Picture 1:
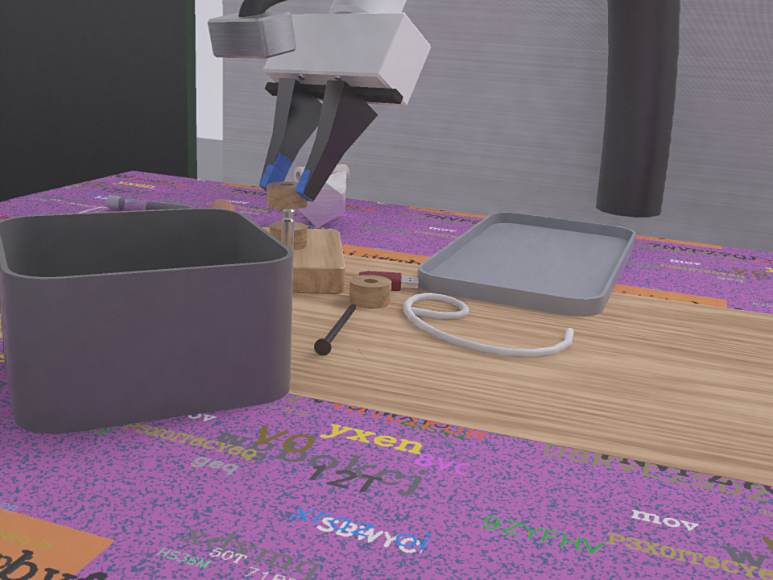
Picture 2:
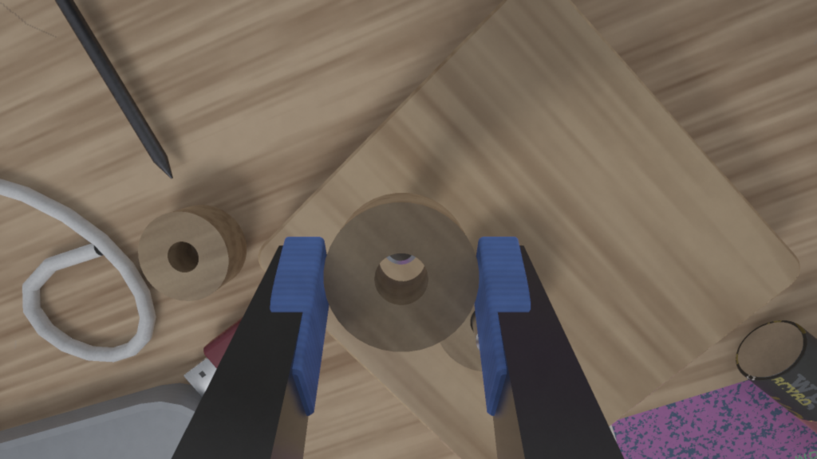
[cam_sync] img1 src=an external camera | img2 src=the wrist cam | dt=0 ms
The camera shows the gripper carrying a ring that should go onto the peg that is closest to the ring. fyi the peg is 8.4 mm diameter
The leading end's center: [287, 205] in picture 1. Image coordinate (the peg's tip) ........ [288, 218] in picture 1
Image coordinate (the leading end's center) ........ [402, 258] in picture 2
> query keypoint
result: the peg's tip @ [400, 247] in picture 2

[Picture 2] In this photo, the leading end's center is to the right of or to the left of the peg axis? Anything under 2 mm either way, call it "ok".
ok
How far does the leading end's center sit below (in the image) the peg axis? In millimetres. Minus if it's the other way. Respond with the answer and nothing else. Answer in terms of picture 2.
+0.4
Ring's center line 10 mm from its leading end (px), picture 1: [287, 191]
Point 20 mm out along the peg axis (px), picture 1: [288, 189]
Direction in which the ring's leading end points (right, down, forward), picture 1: [-0.02, 0.96, 0.27]
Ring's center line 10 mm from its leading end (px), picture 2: [401, 272]
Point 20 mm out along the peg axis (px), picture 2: [392, 272]
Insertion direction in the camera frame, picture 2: [0.05, -0.19, 0.98]
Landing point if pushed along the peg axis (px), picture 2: [404, 249]
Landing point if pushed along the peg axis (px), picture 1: [287, 218]
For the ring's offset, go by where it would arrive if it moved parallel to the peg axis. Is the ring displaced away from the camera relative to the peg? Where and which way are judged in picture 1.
Yes
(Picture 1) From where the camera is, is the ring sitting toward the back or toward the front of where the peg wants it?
back
